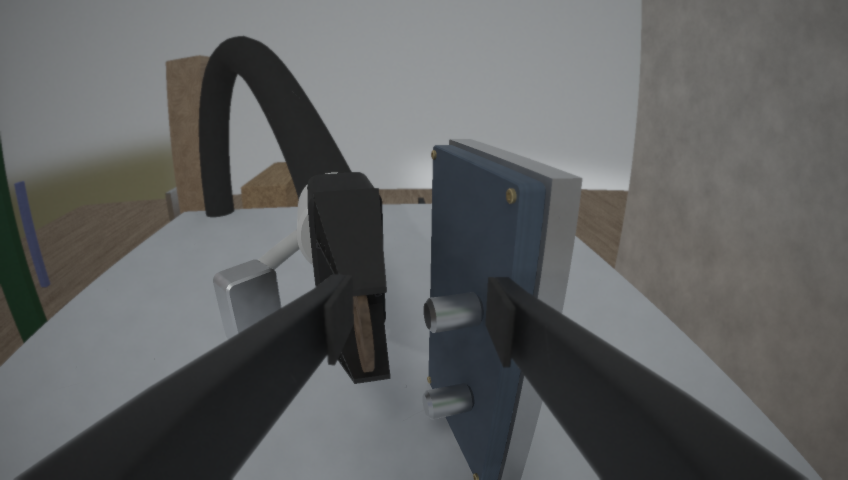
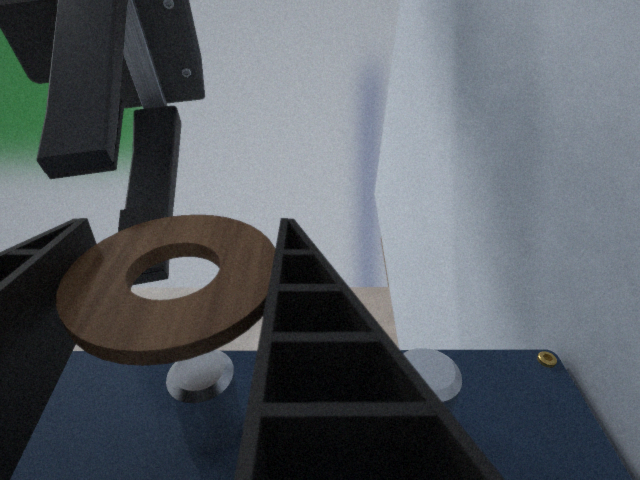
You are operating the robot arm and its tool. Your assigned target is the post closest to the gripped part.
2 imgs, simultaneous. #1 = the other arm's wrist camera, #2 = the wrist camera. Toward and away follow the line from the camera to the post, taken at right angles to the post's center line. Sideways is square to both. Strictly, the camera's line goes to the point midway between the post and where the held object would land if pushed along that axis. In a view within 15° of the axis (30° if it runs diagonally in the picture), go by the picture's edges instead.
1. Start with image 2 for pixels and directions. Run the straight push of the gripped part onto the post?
Yes. It's lined up and straight, so push it straight on.
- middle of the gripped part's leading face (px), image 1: (366, 323)
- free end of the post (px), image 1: (427, 316)
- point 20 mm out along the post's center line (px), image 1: (384, 322)
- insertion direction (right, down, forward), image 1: [0.96, -0.09, 0.26]
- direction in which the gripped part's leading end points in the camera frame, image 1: [0.96, -0.09, 0.26]
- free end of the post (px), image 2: (199, 369)
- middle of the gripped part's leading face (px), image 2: (177, 283)
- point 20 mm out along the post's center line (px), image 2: (185, 311)
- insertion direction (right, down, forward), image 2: [-0.01, 0.82, 0.57]
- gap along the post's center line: 28 mm
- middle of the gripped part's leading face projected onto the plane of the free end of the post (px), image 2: (198, 370)
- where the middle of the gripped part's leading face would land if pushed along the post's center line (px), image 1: (426, 315)
